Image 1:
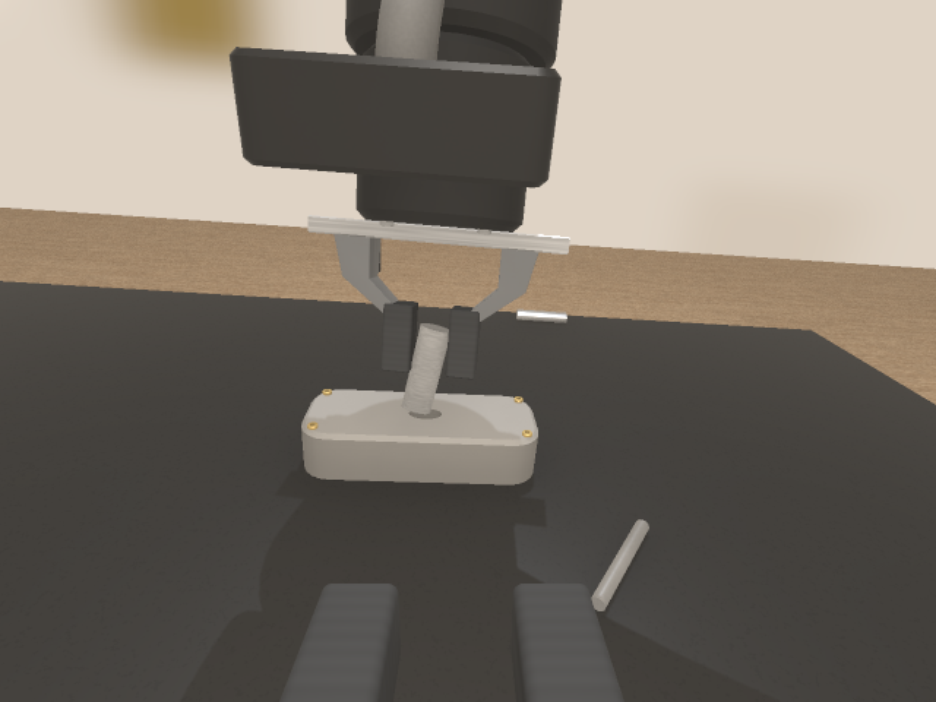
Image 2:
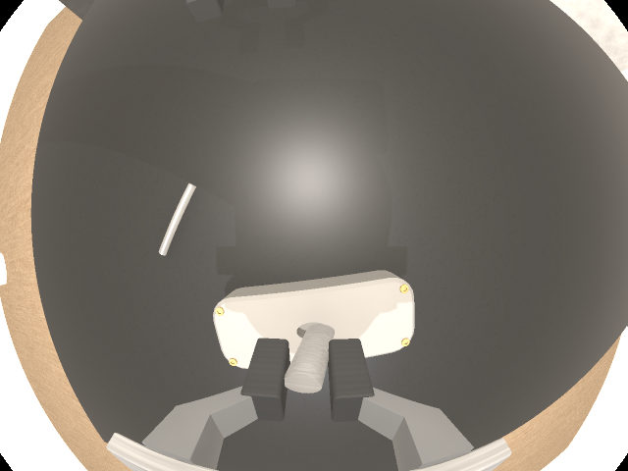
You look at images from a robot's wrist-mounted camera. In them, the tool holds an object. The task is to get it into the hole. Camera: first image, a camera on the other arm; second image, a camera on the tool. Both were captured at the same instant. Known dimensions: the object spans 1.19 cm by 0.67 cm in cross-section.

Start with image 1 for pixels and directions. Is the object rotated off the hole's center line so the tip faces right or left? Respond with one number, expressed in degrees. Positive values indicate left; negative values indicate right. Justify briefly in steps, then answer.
Tip at (415, 408)
30 mm back along its center line: (432, 340)
If it were straight, that would be at (418, 339)
The difference has a component of 14.9 px right
At about 2.66 px/mm, that's 14.9 / 2.66 = 5.6 mm
Its rear end leans asin(5.6 / 30) = 11° that way, so its tip points left
Answer: 11
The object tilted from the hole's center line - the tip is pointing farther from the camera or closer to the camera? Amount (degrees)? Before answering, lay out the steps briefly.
Tip at (415, 408)
30 mm back along its center line: (432, 340)
If it were straight, that would be at (418, 339)
The difference has a component of 0.7 px farther from the camera
At about 1.03 px/mm, that's 0.7 / 1.03 = 0.7 mm
Its rear end leans asin(0.7 / 30) = 1° that way, so its tip points closer to the camera
Answer: closer, 1 degree
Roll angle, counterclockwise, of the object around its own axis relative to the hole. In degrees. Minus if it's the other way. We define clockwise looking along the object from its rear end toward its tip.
-8
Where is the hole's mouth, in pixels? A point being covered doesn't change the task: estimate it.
(425, 413)
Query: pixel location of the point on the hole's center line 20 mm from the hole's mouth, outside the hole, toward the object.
(427, 369)
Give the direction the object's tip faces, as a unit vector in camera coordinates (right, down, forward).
[-0.25, 0.89, 0.37]
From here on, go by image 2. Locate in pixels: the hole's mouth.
(311, 330)
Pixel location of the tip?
(320, 331)
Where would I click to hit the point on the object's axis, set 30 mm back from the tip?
(305, 374)
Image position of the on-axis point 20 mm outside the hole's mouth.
(311, 354)
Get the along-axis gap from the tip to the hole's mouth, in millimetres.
2.4 mm
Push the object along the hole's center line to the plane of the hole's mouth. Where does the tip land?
(320, 328)
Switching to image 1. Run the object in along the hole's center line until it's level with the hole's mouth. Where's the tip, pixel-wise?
(415, 414)
